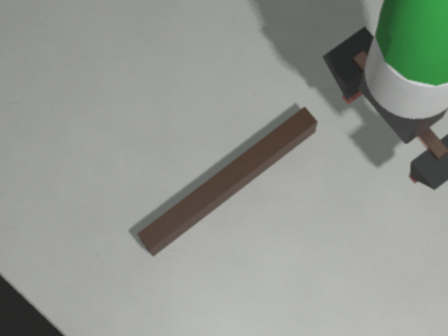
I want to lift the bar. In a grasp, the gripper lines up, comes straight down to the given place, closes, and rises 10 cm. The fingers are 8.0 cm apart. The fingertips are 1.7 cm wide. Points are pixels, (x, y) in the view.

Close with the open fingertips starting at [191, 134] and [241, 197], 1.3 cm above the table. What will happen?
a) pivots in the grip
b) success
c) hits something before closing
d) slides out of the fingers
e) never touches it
b
